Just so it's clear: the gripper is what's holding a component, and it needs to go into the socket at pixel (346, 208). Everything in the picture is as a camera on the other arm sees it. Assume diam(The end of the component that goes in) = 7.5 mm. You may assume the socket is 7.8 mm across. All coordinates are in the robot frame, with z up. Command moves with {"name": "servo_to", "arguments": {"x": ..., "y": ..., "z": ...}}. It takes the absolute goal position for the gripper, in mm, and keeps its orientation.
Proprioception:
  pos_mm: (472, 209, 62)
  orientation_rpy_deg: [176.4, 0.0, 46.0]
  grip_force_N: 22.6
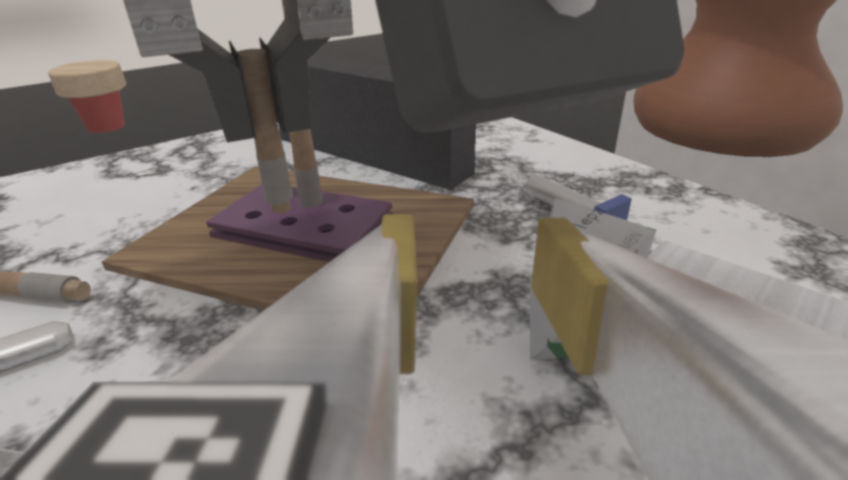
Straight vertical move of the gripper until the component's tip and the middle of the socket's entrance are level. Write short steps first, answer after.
Now at (472, 209, 62)
Move by (0, 0, -13)
x: 472 + 0 = 472
y: 209 + 0 = 209
z: 62 - 13 = 49
Final answer: {"name": "servo_to", "arguments": {"x": 472, "y": 209, "z": 49}}

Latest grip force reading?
22.6 N
